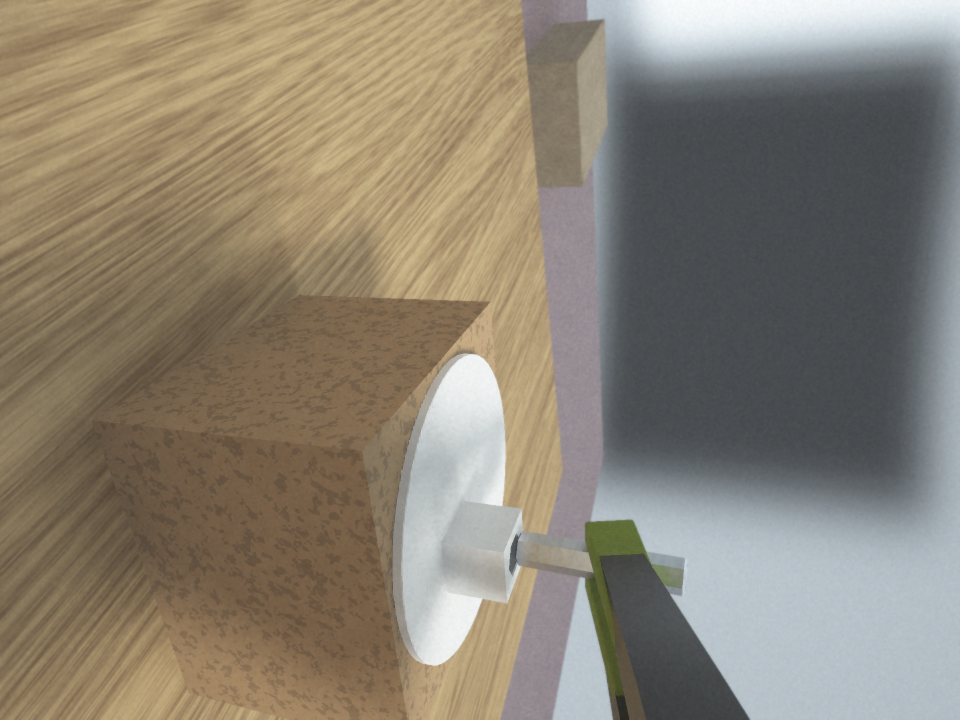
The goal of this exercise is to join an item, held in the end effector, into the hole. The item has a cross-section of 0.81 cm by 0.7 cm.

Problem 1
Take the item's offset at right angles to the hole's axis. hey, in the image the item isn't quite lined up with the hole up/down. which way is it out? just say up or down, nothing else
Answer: up

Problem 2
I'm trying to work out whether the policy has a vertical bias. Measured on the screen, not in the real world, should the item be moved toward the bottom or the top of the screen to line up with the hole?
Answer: Bottom

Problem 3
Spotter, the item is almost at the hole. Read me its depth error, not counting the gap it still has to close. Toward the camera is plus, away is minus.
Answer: -2.3 mm
